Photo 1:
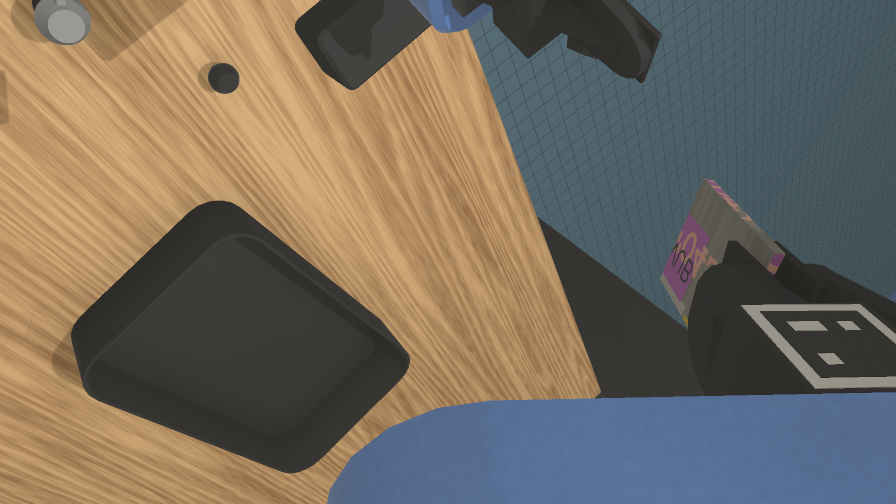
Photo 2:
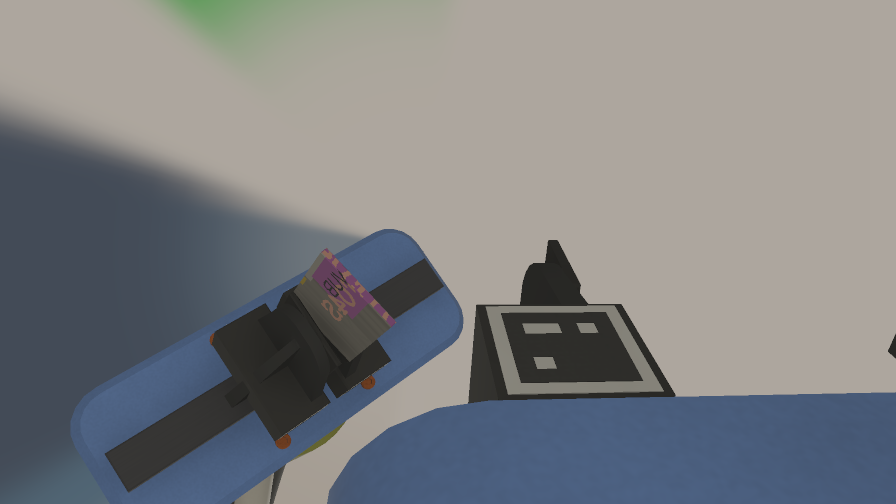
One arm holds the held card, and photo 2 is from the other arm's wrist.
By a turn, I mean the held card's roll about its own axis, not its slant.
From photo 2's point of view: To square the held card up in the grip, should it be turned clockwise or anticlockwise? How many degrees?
Clockwise, 10°
